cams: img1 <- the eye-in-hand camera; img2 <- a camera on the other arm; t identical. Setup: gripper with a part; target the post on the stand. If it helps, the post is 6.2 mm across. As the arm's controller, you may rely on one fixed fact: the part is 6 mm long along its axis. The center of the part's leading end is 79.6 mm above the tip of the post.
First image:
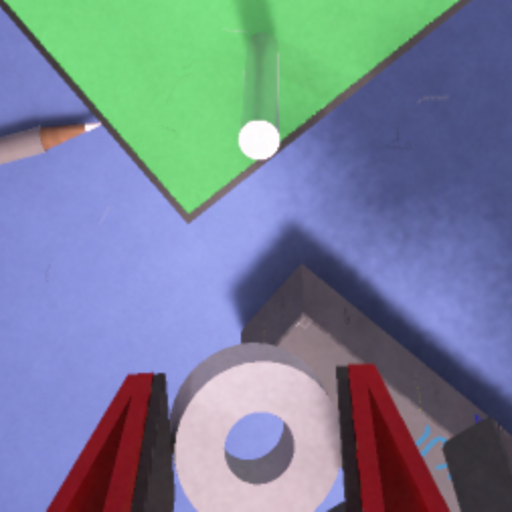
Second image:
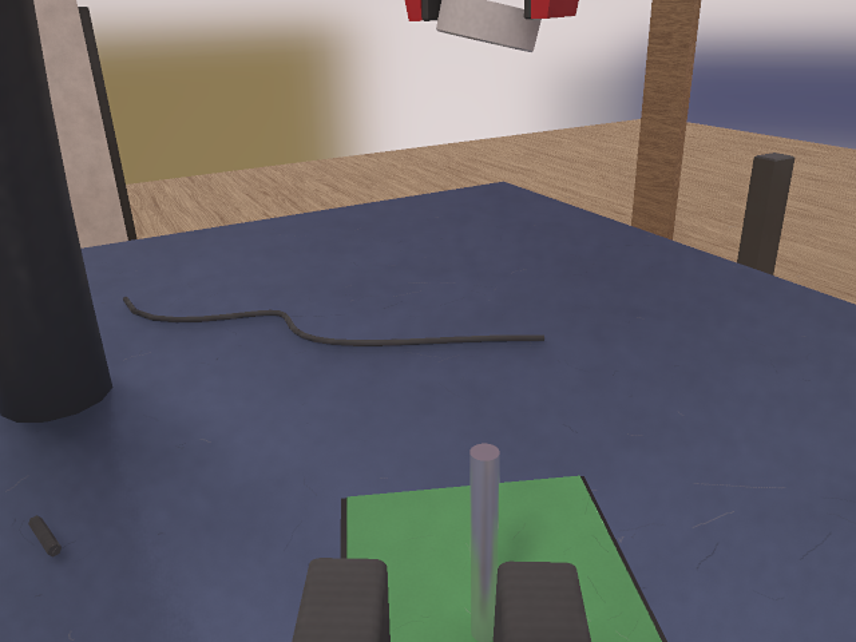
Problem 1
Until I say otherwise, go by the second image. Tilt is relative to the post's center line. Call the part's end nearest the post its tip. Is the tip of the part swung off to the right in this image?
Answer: No.

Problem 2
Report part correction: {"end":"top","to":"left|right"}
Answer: {"end":"top","to":"left"}

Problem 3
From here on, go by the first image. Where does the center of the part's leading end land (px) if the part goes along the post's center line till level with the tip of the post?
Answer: (259, 144)

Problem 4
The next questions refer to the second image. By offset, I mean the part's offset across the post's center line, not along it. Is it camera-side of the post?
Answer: Yes.

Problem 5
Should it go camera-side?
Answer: No.

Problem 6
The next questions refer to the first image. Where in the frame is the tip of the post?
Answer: (259, 139)

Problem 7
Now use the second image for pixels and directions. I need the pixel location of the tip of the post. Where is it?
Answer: (484, 452)

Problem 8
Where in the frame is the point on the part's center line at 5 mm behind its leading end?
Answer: (491, 8)

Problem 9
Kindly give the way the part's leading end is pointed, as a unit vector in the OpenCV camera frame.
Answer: [-0.20, 0.90, 0.38]

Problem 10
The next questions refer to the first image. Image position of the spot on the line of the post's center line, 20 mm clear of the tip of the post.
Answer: (257, 188)

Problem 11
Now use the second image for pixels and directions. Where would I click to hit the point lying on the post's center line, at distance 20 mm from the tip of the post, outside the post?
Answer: (485, 367)

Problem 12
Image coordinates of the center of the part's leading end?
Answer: (484, 41)

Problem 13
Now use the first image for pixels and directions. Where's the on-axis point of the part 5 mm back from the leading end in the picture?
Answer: (258, 445)

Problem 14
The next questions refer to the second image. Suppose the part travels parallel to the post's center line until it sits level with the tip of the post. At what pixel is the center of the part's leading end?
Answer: (483, 454)

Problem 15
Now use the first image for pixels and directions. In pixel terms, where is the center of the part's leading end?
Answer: (249, 424)

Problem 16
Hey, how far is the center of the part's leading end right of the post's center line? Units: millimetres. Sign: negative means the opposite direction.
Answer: +0.1
